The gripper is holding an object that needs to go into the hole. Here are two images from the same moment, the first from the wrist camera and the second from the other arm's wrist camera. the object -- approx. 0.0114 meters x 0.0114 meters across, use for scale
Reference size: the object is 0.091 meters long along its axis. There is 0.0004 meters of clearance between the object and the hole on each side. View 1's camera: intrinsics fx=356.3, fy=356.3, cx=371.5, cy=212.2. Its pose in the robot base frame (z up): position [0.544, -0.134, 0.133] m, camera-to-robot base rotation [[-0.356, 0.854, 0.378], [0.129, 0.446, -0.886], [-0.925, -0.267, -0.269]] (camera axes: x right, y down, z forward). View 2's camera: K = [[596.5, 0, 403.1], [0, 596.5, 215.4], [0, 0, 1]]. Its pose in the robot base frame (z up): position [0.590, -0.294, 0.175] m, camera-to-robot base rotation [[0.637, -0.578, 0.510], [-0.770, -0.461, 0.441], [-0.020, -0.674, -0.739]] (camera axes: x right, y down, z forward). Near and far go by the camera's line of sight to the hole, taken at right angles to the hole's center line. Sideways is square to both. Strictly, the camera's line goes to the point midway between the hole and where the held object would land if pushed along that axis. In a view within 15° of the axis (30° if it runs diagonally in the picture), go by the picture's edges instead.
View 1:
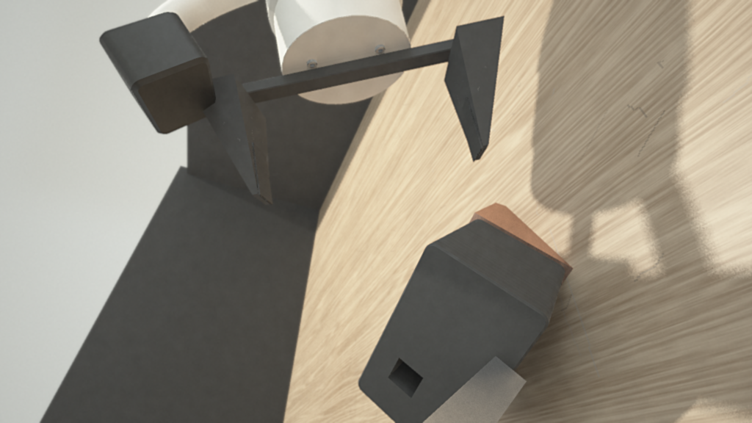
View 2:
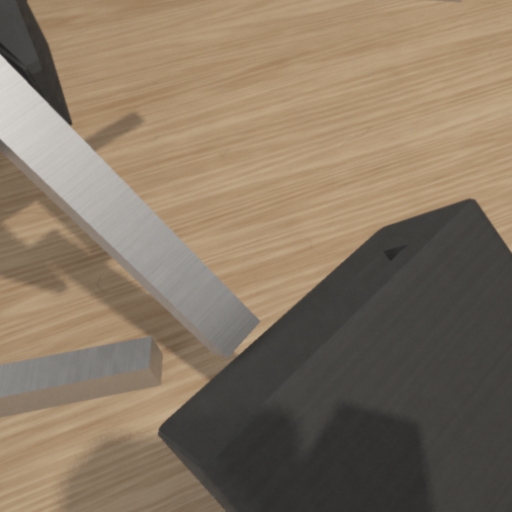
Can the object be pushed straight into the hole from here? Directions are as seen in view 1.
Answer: No. Swing the object's tail end 8° right and 7° away from the camera, pivoting on its leading end. Shift the object 27 mm left and 31 mm away from the camera. Then guide it straight in.
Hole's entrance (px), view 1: [405, 377]
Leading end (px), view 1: [501, 380]
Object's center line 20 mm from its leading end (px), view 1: [480, 404]
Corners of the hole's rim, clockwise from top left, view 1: [399, 357], [423, 378], [411, 398], [388, 377]
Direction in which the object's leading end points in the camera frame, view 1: [0.59, 0.04, 0.80]
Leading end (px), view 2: [235, 337]
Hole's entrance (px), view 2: [378, 263]
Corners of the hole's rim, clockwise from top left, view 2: [349, 281], [382, 251], [407, 244], [373, 277]
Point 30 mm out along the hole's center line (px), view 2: [301, 160]
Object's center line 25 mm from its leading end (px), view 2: [164, 266]
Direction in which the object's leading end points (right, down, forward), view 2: [0.57, 0.74, 0.36]
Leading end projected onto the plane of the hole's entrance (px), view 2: [246, 349]
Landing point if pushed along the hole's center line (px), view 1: [504, 374]
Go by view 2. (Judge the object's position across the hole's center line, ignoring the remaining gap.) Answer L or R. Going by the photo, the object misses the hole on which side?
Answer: L
